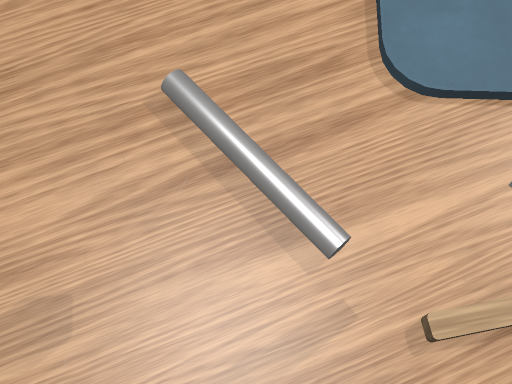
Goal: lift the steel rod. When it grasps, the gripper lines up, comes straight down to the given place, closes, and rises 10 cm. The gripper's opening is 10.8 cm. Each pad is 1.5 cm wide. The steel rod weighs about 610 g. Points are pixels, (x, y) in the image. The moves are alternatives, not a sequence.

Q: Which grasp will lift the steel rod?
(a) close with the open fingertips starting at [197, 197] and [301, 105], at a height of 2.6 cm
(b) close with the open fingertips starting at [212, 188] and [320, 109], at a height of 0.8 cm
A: (b)

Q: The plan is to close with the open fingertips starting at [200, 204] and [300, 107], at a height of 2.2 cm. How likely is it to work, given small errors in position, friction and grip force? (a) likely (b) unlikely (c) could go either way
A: b

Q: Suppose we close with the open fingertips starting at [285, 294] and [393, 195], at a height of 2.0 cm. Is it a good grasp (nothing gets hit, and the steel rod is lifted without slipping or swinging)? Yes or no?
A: No

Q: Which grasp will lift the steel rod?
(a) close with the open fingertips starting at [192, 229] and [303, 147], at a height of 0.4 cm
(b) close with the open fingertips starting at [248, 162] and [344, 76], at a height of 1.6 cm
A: (a)

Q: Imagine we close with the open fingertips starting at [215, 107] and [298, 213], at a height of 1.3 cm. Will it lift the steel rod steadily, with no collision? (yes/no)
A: no

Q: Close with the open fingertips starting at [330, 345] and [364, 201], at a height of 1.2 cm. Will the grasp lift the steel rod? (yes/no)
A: no

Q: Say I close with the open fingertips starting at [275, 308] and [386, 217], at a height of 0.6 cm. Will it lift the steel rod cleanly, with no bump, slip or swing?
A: No.

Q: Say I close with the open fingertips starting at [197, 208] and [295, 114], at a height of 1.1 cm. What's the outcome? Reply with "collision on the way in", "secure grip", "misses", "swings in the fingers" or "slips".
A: secure grip

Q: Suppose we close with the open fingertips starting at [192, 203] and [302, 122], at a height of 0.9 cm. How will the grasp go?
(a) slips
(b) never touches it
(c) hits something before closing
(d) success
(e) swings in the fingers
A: d
